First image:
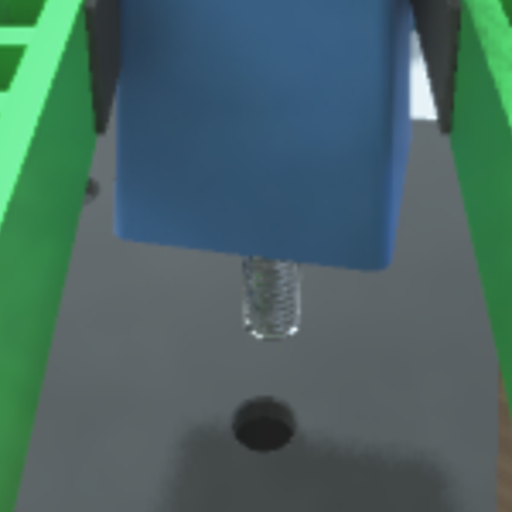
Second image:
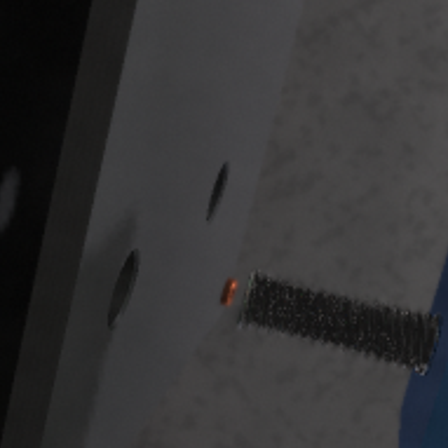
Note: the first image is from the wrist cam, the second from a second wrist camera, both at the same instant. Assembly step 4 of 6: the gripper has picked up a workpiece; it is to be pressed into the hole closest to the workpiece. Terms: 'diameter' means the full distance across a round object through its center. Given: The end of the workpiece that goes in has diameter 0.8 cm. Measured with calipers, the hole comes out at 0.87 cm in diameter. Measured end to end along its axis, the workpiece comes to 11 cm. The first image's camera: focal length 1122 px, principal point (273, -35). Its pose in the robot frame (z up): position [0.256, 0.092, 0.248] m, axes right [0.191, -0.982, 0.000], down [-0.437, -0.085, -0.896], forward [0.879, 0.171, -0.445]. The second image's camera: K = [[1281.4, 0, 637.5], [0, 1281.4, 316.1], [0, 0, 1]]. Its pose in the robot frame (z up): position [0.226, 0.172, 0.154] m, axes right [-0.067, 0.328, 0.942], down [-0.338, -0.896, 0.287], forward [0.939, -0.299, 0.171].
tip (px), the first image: (271, 321)
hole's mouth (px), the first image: (264, 423)
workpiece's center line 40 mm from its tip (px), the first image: (274, 59)
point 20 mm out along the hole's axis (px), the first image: (263, 312)
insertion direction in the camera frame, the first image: [0.00, 0.90, 0.44]
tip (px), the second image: (244, 297)
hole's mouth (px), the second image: (123, 289)
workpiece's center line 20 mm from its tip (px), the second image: (412, 339)
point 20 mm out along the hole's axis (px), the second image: (302, 340)
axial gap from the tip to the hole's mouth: 11.8 mm
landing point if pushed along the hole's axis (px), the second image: (142, 267)
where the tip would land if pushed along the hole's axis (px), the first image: (271, 384)
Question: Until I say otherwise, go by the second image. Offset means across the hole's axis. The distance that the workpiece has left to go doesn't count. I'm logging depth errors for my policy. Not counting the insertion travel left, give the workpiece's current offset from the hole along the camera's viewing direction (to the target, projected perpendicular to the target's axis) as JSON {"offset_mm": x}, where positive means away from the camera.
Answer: {"offset_mm": 6.2}
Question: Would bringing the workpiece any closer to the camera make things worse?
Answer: No
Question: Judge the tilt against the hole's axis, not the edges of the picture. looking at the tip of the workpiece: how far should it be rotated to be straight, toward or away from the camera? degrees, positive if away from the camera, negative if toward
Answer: +4°
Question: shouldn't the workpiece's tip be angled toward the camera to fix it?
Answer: no
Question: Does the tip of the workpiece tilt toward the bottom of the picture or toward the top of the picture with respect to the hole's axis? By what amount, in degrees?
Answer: down, 2 degrees
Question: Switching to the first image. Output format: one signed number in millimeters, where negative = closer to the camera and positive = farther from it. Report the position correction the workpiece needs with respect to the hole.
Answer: -6.8
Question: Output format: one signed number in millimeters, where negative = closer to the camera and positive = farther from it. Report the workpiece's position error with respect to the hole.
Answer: 6.8
